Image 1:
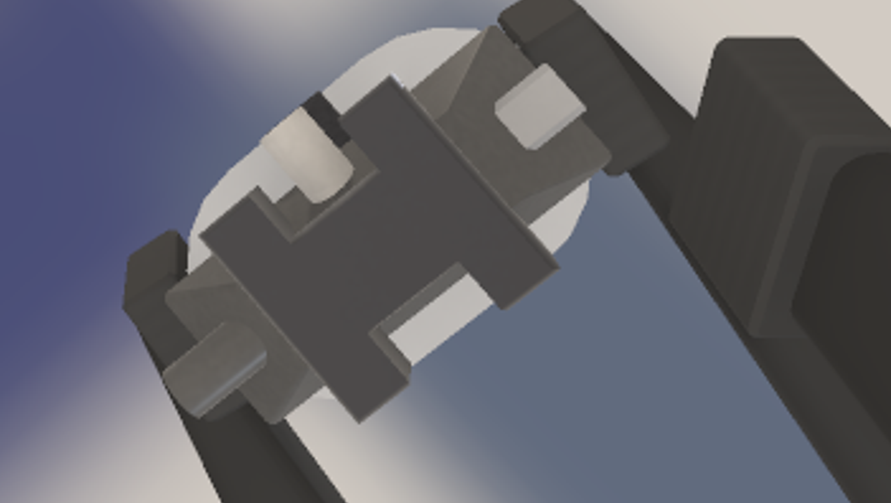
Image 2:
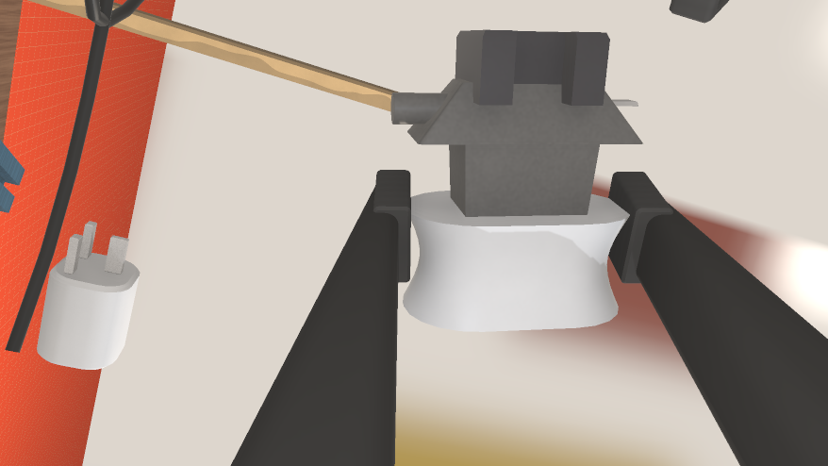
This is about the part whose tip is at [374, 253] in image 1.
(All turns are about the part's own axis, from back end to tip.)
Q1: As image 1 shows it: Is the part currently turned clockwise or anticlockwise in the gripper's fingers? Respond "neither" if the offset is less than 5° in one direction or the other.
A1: Anticlockwise

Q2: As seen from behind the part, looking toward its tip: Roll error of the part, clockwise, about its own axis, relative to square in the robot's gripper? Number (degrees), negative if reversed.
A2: +7

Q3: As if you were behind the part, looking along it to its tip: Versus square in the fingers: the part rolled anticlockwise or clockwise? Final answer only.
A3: Clockwise

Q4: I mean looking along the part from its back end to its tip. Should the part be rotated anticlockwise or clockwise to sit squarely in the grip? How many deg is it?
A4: Anticlockwise, 7°
